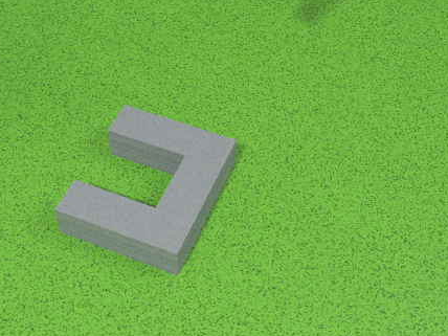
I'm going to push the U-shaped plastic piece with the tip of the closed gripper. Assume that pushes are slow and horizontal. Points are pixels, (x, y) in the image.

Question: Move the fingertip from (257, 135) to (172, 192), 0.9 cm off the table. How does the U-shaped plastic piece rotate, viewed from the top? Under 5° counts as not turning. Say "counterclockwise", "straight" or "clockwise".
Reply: clockwise
